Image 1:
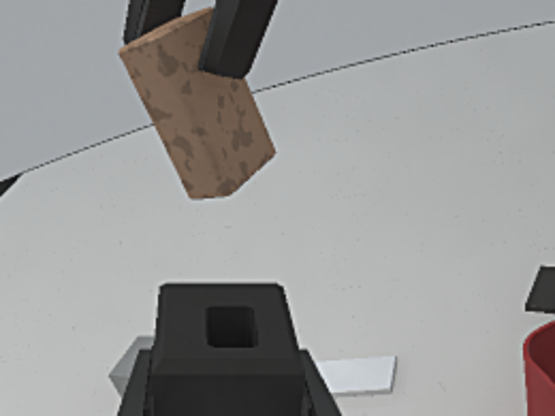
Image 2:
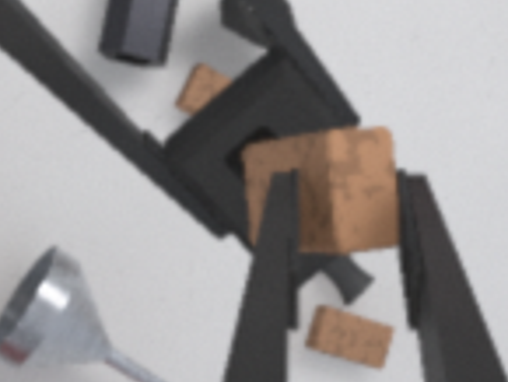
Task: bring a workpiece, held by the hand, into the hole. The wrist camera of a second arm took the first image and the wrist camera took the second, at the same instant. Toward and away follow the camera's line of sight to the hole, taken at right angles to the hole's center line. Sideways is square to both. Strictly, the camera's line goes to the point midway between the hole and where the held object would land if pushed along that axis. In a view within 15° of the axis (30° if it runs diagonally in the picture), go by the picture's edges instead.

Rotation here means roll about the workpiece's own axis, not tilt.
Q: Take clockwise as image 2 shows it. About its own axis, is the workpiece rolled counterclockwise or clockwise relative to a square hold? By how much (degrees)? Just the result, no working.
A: Counterclockwise, 6 degrees

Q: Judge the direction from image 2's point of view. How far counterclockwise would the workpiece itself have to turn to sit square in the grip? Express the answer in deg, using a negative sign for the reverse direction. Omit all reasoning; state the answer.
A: -6
